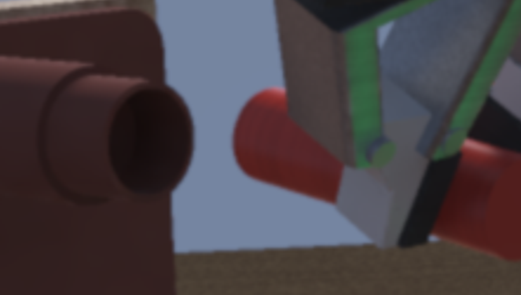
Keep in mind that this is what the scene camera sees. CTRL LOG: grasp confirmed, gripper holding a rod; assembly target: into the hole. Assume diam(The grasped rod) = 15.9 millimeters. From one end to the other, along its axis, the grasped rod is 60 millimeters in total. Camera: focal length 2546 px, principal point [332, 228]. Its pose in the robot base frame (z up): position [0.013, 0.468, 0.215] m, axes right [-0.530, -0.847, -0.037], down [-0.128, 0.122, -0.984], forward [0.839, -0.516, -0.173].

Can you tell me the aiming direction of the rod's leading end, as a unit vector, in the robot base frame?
[0.98, 0.15, 0.11]
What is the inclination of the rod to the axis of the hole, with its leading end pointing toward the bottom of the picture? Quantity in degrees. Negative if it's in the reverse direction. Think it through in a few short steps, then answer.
Leading end at [269, 134]
50 mm back along its center line: [477, 196]
If it were straight, that would be at [494, 157]
The difference has a component of 39.9 px toward the bottom of the picture
At about 6.55 px/mm, that's 39.9 / 6.55 = 6.1 mm
Its rear end leans asin(6.1 / 50) = 7° that way, so its leading end points toward the top of the picture
So: -7
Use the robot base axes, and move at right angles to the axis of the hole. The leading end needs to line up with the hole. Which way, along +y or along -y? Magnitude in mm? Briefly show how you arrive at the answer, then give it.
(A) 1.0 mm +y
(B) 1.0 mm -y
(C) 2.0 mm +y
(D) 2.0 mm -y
Move toward the bottom of the picture ≈ 3.4 mm, along [-0.05, 0.20, -0.98]
Move to the far side ≈ 2.8 mm, along [0.22, -0.95, -0.20]
y: 3.4 × 0.2 + 2.8 × -0.95 = -2.0 mm
So: D
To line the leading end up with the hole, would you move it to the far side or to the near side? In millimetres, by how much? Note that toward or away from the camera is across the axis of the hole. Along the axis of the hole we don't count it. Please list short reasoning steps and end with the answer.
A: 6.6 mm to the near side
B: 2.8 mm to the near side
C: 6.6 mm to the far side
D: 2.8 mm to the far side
Leading end at [269, 134], hole at [149, 141]
Gap along the axis ≈ 33.2 mm
Pushed straight in, it lands at [139, 121]
Its miss has a component of 12.1 px to the near side
Scale that way ≈ 4.29 px/mm
Offset = 12.1 / 4.29 = 2.8 mm
So: D
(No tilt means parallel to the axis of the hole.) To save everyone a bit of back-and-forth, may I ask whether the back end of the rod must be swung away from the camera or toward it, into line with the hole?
Away
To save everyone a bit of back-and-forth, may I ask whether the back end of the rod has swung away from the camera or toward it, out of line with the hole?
Toward
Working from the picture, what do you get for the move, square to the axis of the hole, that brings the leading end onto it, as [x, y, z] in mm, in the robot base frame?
[0.5, -2.0, -3.9]
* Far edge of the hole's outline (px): [189, 145]
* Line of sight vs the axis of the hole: 41 deg
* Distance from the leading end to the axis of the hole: 4.4 mm
